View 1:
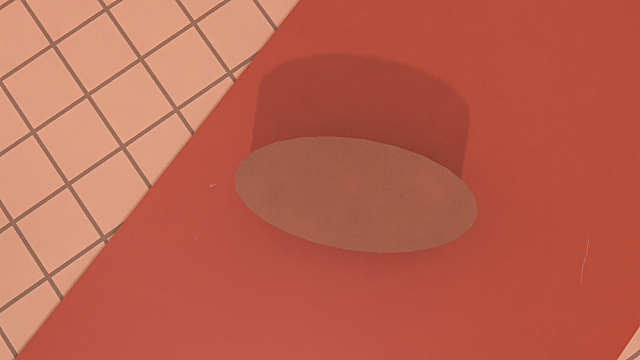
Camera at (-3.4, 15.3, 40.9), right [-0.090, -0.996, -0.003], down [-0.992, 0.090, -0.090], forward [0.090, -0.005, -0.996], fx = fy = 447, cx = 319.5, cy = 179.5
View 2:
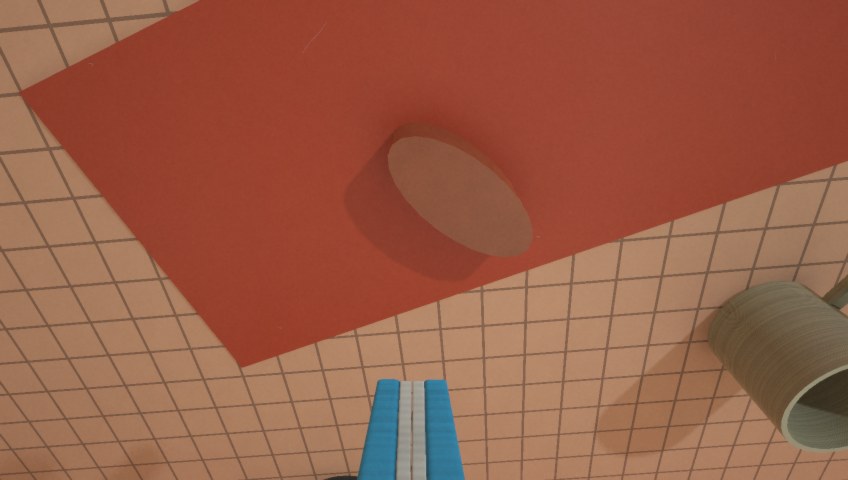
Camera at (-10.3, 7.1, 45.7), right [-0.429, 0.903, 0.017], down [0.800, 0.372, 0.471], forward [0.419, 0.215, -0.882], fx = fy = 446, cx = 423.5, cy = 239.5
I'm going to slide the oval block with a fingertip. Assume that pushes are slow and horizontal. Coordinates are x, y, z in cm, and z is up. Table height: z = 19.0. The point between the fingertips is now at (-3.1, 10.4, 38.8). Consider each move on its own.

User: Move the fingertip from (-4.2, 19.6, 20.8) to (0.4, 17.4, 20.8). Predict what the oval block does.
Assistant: It slides, and turns clockwise by about 35° (seen from above).

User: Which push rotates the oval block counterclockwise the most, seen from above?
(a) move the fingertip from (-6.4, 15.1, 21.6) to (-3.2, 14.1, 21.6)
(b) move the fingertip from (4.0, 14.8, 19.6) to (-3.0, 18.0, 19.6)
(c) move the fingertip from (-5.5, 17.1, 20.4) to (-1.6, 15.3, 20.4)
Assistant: (b)

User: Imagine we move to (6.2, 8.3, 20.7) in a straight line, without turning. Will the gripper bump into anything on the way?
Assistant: No

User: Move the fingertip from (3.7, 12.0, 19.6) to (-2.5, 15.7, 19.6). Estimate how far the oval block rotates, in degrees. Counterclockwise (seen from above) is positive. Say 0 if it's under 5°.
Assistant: 41

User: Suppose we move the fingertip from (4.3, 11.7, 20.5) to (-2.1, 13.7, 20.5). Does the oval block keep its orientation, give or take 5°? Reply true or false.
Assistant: true

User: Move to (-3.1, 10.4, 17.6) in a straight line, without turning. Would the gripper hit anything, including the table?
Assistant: Yes

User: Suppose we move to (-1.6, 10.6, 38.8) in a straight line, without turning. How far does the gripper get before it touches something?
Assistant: All the way

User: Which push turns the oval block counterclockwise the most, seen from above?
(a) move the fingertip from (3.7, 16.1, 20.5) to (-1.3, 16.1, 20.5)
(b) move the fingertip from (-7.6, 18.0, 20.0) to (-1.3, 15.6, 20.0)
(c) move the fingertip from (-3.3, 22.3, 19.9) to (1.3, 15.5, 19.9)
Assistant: (a)

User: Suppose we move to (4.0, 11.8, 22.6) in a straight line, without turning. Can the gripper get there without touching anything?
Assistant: Yes
